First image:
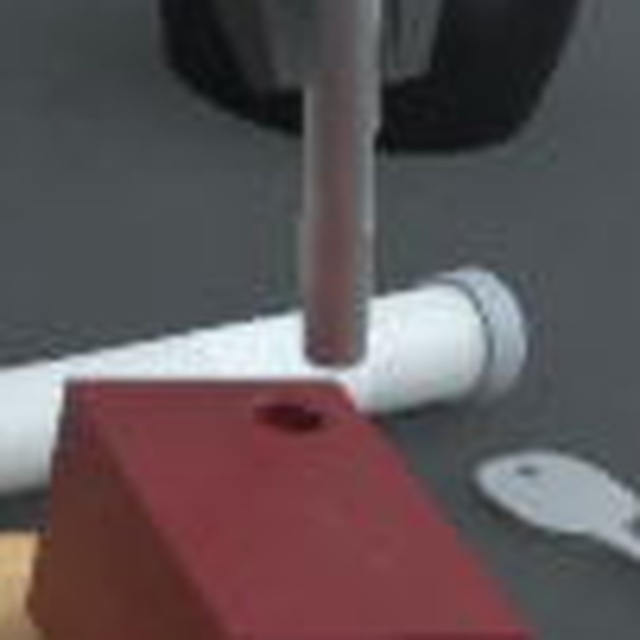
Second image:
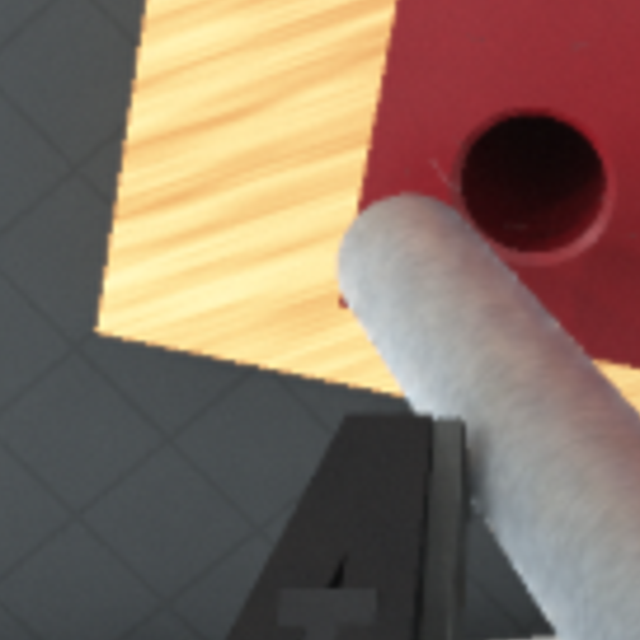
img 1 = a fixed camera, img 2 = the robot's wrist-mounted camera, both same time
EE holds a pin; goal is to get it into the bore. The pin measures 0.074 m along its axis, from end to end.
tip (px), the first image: (334, 350)
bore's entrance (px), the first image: (289, 414)
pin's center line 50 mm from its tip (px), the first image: (342, 33)
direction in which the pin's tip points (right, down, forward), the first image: [0.07, 0.77, 0.63]
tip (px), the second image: (408, 265)
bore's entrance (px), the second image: (533, 187)
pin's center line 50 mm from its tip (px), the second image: (601, 519)
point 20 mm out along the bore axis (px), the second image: (517, 290)
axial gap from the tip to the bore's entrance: 7.1 mm
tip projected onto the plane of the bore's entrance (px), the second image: (417, 229)
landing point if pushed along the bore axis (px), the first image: (324, 398)
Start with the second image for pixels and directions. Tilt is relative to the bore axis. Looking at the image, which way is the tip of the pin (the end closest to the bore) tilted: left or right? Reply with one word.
left
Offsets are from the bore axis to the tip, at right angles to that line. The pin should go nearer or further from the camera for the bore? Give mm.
Nearer, 4.4 mm.
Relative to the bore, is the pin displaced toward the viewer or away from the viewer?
Away from the viewer
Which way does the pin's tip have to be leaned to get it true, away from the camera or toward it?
Toward
